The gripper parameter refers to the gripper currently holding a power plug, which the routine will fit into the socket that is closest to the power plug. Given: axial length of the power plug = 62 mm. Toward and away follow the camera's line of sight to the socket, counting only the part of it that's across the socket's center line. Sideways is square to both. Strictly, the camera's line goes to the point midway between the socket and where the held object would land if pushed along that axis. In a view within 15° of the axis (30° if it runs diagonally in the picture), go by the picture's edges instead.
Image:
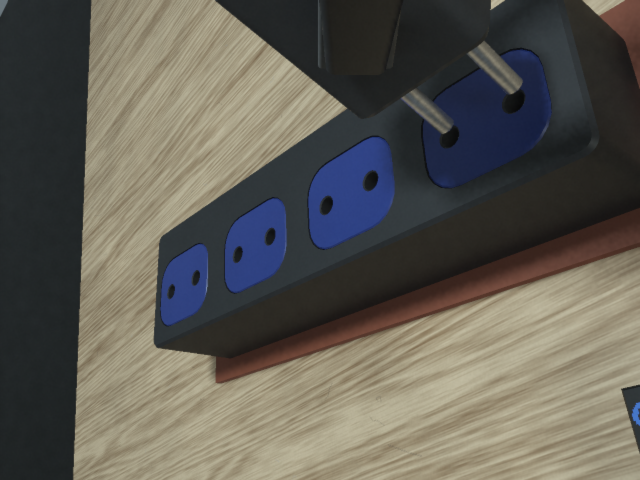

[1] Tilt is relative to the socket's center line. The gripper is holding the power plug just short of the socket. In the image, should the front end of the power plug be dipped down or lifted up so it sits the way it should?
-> up
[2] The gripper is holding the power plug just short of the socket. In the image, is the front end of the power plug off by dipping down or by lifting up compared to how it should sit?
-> down
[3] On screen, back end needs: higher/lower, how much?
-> Lower, 10°
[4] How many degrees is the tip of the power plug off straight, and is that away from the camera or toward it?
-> 15°, toward the camera
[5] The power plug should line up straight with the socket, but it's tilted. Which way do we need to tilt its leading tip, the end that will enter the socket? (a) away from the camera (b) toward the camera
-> a
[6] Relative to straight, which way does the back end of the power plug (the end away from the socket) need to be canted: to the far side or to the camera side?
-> Camera side
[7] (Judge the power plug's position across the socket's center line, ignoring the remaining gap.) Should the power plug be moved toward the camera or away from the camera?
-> away from the camera
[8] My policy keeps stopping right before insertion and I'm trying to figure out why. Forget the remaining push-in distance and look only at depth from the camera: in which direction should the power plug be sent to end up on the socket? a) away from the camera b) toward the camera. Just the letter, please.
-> a
